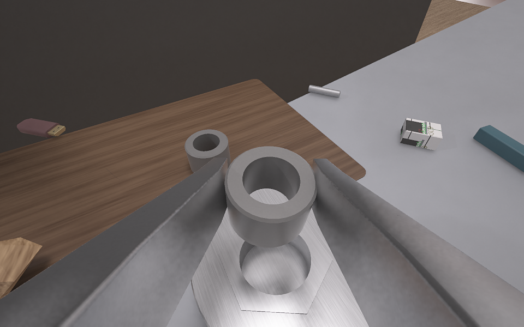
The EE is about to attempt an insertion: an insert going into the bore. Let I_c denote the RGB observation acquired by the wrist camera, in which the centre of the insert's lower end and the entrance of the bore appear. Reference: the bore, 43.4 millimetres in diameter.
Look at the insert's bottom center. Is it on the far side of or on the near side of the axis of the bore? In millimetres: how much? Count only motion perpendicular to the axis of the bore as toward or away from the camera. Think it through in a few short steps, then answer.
Bottom at (267, 209), bore at (275, 256)
Gap along the axis ≈ 46.0 mm
Pushed straight in, it lands at (267, 252)
Its miss has a component of 4.5 px to the far side
Scale that way ≈ 1.57 px/mm
Offset = 4.5 / 1.57 = 2.9 mm
Answer: 2.9 mm to the far side
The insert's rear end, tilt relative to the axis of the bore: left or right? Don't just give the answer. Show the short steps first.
Bottom at (267, 209)
20 mm back along its center line: (270, 186)
If it were straight, that would be at (267, 182)
The difference has a component of 3.1 px right
At about 2.33 px/mm, that's 3.1 / 2.33 = 1.3 mm
Its rear end leans asin(1.3 / 20) = 4° that way, so its bottom points left
Answer: Right
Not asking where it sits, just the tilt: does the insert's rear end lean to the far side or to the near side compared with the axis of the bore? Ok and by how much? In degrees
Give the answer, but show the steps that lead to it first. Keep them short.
If it were straight, the insert would be seen about 34° from end-on
It's seen about 29° from end-on
Its rear end leans 34 - 29 = 5° to the near side, so its bottom points to the far side
Answer: 5 degrees to the near side
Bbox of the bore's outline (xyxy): [239, 225, 311, 294]
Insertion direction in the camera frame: [0.01, 0.70, 0.72]
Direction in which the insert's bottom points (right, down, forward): [-0.05, 0.62, 0.78]
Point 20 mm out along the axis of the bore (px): (275, 240)
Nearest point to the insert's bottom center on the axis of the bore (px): (277, 214)
